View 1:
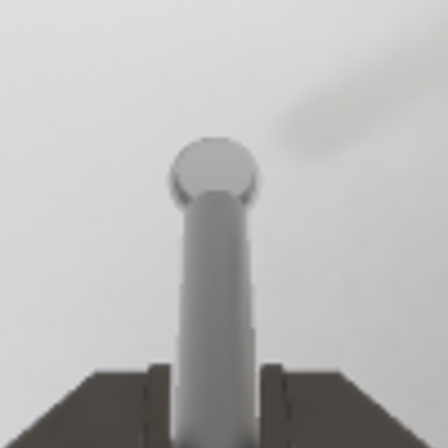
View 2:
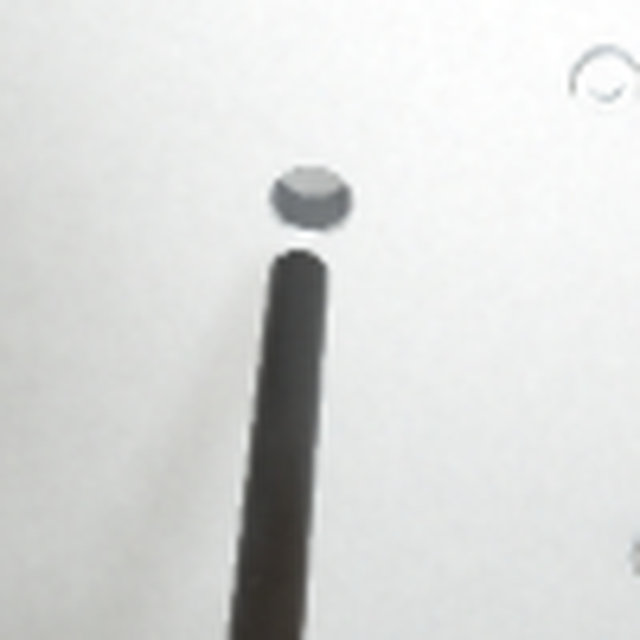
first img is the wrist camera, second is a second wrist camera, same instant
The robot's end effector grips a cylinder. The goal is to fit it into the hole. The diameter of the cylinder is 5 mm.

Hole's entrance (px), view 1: (215,181)
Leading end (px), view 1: (215,221)
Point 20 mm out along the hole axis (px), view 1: (215,243)
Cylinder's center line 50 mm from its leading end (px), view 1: (216,423)
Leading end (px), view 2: (299,275)
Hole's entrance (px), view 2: (311,202)
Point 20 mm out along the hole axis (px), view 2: (297,349)
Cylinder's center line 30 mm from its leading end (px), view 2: (275,536)
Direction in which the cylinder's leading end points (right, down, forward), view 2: [0.00, -0.46, 0.89]
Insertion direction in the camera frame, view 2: [0.00, -0.46, 0.89]
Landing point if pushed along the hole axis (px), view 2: (306,197)
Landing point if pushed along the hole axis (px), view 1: (215,188)
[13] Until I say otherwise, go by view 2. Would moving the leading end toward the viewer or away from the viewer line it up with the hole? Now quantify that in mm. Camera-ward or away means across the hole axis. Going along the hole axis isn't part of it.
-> Away, 0.4 mm
